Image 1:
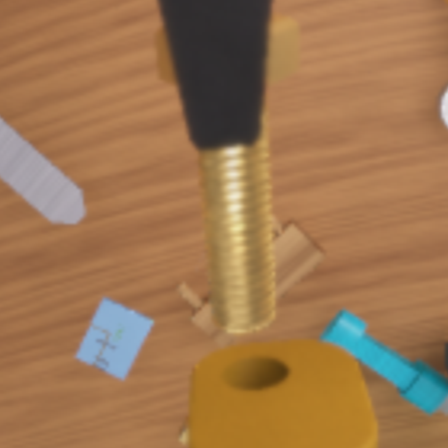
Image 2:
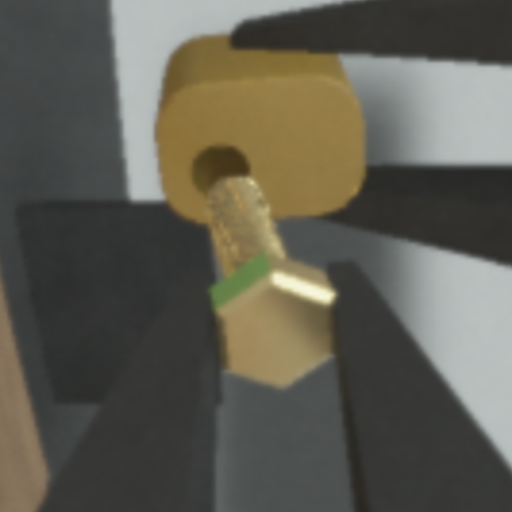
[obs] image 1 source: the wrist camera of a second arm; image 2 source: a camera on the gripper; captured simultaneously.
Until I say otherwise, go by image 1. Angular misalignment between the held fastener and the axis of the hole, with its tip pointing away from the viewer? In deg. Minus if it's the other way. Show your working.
If it were straight, the held fastener would be seen about 65° from end-on
It's seen about 58° from end-on
Its back end leans 65 - 58 = 7° toward the viewer, so its tip points away from the viewer
Answer: +7
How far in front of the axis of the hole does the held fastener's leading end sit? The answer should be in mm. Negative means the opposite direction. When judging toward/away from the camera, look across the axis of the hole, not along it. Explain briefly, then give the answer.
Image 1: tip at (243, 317), hole at (255, 373)
Image 2: tip at (233, 201), hole at (220, 172)
Let g be the gap along the axis, d the offset away from image 1's camera, and s the offset to the right in image 1
s ≈ -0.9 mm
In image 1 it looks 6.8 mm out along the axis: 0.87 g + 0.49 d = 6.8
In image 2 it looks 1.7 mm across the axis (right is positive): -1.0 d - 0.08 s = 1.7
Solving: g = 8.7 mm, d = -1.6 mm
Answer: +1.6
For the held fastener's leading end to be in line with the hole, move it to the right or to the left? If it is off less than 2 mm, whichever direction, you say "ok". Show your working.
Tip at (243, 317), hole at (255, 373)
Gap along the axis ≈ 8.7 mm
Pushed straight in, it lands at (248, 379)
Its miss has a component of 7.0 px to the left
Scale that way ≈ 7.9 px/mm
Offset = 7.0 / 7.9 = 0.9 mm
Answer: ok
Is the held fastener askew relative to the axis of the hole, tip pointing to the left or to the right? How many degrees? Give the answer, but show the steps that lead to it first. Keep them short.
Tip at (243, 317)
20 mm back along its center line: (234, 162)
If it were straight, that would be at (231, 156)
The difference has a component of 1.9 px to the right
At about 9.24 px/mm, that's 1.9 / 9.24 = 0.2 mm
Its back end leans asin(0.2 / 20) = 1° that way, so its tip points to the left
Answer: Left, 1°
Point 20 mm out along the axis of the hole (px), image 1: (244, 224)
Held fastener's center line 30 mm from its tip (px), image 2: (269, 308)
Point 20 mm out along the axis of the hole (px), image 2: (221, 233)
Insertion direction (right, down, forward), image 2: [-0.08, -0.49, 0.87]
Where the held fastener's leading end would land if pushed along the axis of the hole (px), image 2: (232, 177)
